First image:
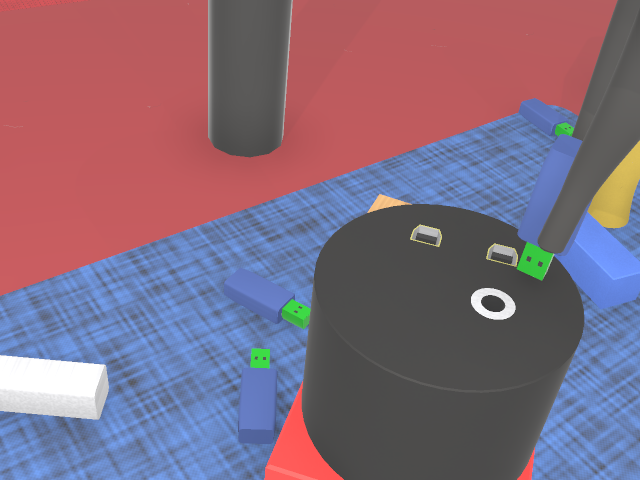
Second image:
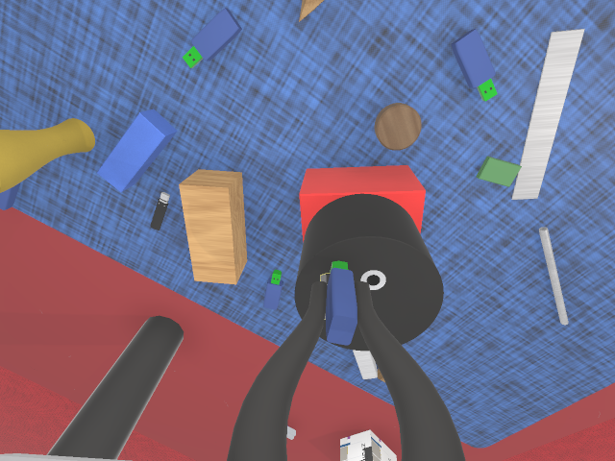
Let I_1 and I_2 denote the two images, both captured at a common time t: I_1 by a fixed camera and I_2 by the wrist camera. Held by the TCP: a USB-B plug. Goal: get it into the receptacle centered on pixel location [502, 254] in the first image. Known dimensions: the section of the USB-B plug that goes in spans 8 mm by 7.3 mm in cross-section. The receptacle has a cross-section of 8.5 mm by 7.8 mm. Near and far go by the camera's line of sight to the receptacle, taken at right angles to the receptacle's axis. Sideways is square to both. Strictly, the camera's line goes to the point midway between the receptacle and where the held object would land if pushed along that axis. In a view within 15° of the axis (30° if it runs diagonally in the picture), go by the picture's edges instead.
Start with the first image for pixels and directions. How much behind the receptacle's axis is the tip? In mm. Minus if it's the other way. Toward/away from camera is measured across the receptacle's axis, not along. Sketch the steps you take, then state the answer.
The first image: tip at (533, 268), receptacle at (502, 254)
The second image: tip at (338, 267), receptacle at (328, 280)
Let g be the gap along the axis, d the offset away from the first image's camera, and s the offset to the right in the first image
s ≈ 9.7 mm
In the first image it looks -1.5 mm out along the axis: 0.79 g + 0.62 d - 0.02 s = -1.5
In the second image it looks 4.8 mm across the axis (right is positive): -1.0 d + 0.02 s = 4.8
Solving: g = 2.0 mm, d = -4.6 mm
Answer: -4.6
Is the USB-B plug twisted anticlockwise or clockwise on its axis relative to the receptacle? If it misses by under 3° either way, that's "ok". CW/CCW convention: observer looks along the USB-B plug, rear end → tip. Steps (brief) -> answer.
Across its tip, its midline runs from (520, 262) to (545, 274)
Matched to the receptacle, that would run from (519, 264) to (546, 272)
So it's rolled about 14° clockwise
Answer: clockwise
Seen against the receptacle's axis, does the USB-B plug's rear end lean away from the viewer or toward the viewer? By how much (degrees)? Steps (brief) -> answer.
Tip at (533, 268)
10 mm back along its center line: (543, 243)
If it were straight, that would be at (541, 242)
The difference has a component of 0.5 px toward the viewer
At about 2.06 px/mm, that's 0.5 / 2.06 = 0.2 mm
Its rear end leans asin(0.2 / 10) = 1° that way, so its tip points away from the viewer
Answer: toward, 1°
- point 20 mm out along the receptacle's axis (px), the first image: (518, 202)
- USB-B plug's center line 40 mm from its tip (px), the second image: (341, 324)
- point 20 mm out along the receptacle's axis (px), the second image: (327, 306)
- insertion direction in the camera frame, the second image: [0.08, -0.47, 0.88]
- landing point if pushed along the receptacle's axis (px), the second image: (338, 265)
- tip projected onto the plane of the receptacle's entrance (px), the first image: (531, 273)
